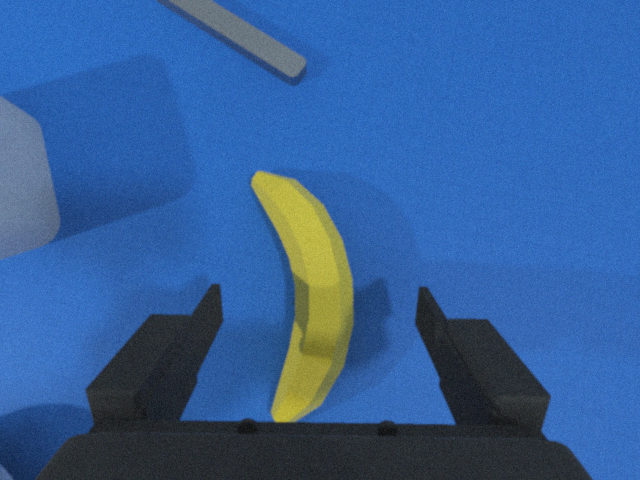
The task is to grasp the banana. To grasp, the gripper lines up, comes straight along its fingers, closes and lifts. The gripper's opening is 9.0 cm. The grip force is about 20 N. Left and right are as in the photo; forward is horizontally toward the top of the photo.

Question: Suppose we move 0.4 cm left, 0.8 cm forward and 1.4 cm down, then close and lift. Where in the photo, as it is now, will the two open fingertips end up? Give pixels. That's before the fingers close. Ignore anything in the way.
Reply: (223, 285) and (400, 287)

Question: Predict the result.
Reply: It's held firmly, and lifts cleanly.

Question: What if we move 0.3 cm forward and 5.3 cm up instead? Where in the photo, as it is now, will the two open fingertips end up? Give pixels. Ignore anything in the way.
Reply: (178, 287) and (460, 291)

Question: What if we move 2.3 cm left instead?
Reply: (174, 301) and (367, 304)

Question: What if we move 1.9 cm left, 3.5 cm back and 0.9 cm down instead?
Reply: (183, 376) and (375, 379)

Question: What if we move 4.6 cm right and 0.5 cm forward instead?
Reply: (321, 290) and (514, 293)

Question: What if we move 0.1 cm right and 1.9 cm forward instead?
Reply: (226, 261) and (416, 263)
